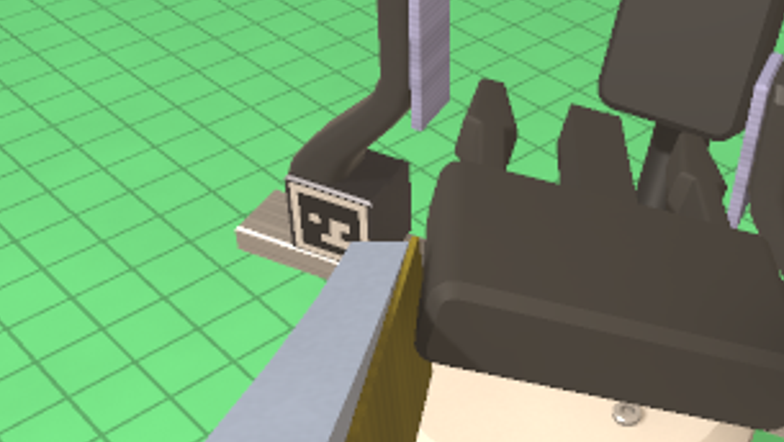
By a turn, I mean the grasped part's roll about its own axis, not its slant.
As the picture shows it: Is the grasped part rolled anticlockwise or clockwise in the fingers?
clockwise
